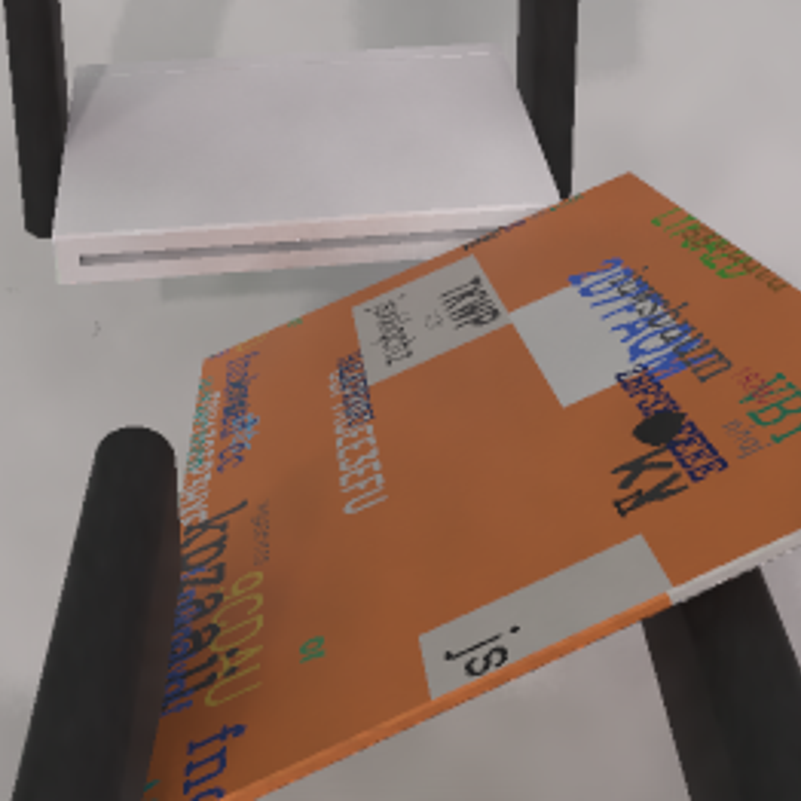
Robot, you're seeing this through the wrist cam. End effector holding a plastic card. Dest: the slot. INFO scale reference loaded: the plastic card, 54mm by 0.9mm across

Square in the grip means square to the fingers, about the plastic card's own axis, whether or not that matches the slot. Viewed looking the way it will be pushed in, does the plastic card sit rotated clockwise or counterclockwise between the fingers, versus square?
counterclockwise

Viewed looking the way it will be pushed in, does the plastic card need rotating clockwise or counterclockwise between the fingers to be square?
clockwise

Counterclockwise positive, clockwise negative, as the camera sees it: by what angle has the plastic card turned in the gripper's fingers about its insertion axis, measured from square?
22°

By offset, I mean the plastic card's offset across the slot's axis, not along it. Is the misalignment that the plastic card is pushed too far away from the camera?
Yes

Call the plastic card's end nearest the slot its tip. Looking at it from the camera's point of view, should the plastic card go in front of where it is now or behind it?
front

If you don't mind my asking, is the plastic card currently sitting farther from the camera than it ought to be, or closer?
farther

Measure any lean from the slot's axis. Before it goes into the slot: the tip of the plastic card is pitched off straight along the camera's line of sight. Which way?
Away from the lens

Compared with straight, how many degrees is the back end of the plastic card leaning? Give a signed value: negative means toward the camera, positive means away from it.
-25°

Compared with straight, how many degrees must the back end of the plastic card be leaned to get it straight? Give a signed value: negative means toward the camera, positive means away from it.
+25°

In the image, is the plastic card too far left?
No

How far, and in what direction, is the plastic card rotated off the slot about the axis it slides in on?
21 degrees counterclockwise
